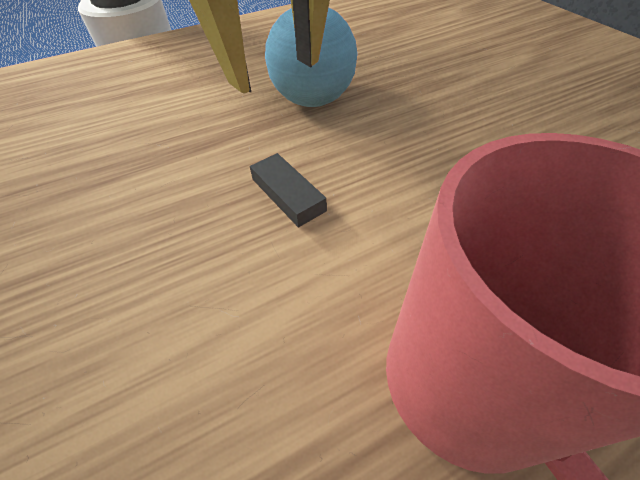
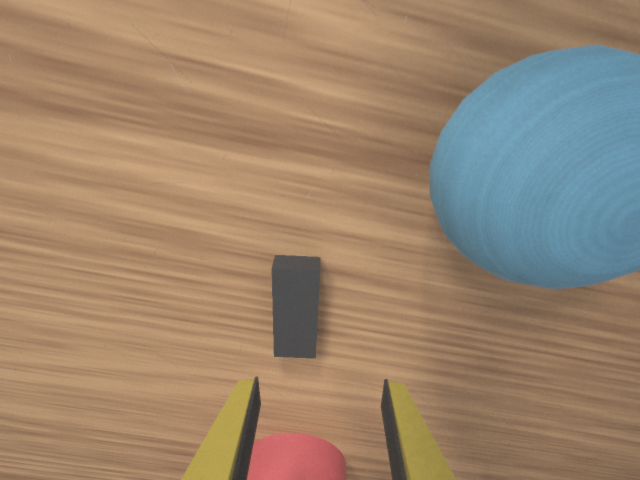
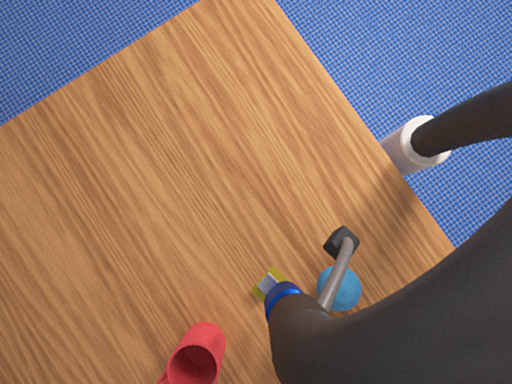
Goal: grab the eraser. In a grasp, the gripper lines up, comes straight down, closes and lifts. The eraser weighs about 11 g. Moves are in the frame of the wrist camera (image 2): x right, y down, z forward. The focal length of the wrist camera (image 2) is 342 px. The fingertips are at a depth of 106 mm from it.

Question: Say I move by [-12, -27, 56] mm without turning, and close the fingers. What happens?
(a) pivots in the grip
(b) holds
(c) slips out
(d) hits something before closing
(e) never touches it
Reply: b

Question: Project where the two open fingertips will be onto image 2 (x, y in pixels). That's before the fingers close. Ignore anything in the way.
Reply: [256, 282] and [336, 283]

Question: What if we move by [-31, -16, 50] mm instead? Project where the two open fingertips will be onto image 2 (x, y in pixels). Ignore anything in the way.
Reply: [211, 307] and [294, 308]

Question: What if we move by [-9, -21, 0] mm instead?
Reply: [230, 323] and [352, 325]
